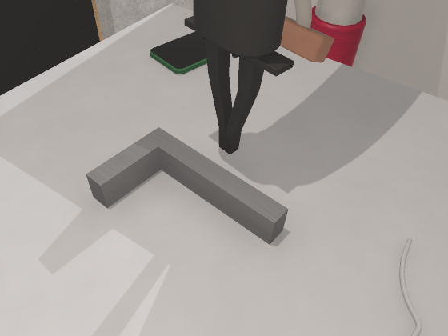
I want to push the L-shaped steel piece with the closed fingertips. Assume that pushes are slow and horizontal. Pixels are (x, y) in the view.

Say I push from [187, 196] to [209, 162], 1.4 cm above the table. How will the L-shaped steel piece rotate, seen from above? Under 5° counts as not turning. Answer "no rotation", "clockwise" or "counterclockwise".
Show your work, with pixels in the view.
In the view, it goes mostly up.
The center of mass is at [184, 178].
The push's line passes right of the center of mass.
Pushing up, right of the center of mass, turns it counterclockwise.
Answer: counterclockwise
